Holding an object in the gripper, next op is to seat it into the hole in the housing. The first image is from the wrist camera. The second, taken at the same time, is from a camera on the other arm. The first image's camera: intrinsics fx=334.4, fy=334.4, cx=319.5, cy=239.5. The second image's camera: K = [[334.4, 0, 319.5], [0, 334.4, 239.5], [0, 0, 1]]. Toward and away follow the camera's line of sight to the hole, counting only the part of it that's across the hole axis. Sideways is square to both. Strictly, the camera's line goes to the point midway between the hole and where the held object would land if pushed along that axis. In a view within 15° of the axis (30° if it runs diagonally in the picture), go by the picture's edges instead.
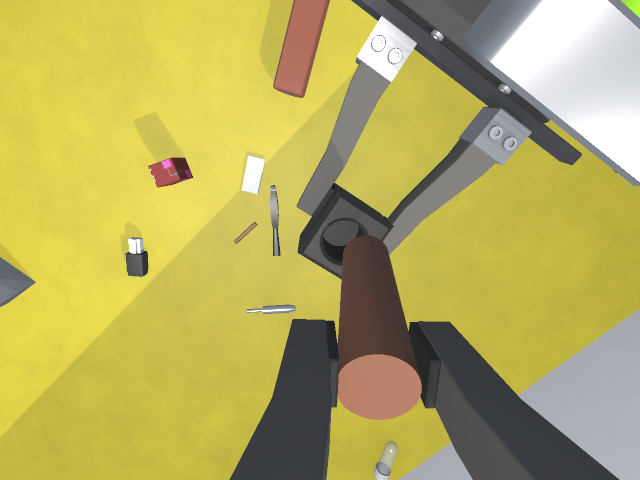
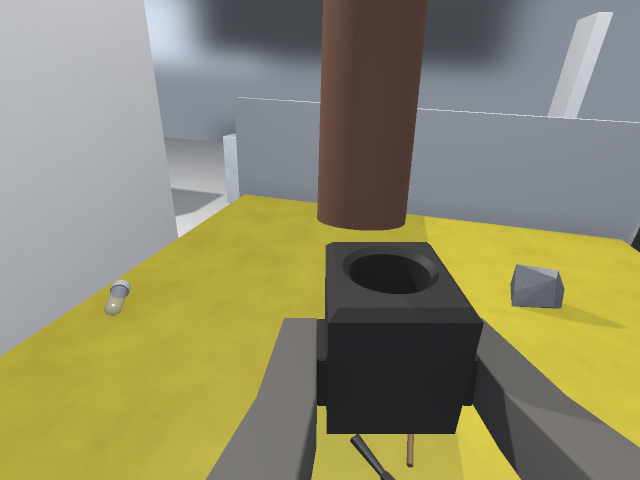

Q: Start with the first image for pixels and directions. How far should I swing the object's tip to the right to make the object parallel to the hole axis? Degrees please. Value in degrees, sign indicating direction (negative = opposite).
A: -8

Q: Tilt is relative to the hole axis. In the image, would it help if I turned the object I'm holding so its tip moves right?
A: No

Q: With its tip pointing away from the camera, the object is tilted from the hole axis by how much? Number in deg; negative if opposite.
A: -4

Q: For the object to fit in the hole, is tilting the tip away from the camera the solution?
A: Yes

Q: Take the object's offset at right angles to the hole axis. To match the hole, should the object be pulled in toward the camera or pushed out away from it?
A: Pulled in

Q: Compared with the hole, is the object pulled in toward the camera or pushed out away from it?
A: Pushed out

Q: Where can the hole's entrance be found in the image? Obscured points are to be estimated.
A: [344, 242]

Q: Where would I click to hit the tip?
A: [365, 256]

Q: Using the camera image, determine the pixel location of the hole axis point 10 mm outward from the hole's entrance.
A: [346, 248]

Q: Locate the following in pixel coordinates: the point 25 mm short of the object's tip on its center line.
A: [368, 286]

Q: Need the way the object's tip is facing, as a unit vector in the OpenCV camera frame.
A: [0.09, -0.37, 0.92]

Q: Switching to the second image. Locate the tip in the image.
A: [360, 219]

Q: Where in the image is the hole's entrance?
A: [389, 267]

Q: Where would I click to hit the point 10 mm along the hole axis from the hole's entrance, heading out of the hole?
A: [393, 228]

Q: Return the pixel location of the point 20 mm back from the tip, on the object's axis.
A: [367, 122]

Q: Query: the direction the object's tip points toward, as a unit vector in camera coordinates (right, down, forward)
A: [-0.03, 0.96, 0.28]

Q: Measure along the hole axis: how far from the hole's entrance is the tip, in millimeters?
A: 13.1 mm

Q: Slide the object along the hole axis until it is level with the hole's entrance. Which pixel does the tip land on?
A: [357, 271]

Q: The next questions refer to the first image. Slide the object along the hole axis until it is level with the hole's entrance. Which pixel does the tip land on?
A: [361, 247]

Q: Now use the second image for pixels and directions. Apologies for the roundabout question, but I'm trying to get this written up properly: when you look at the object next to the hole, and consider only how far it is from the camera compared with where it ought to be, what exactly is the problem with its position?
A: It's too close to the camera

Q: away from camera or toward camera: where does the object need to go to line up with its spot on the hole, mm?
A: away from camera, 3.4 mm
